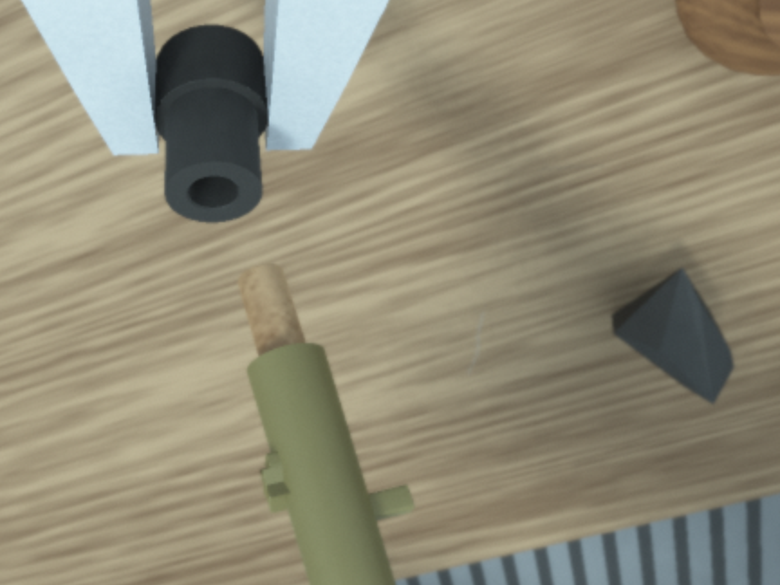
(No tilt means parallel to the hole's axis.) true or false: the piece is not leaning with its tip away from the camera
true

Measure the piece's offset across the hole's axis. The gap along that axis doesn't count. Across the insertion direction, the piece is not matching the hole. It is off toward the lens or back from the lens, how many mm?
Back from the lens, 3.6 mm.

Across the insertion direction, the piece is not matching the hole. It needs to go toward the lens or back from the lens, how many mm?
Toward the lens, 3.6 mm.

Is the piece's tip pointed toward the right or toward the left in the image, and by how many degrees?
Toward the left, 11.7°

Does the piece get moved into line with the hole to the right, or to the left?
left

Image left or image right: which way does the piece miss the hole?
Image right

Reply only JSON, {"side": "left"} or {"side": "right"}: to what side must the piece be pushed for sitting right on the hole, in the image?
{"side": "left"}
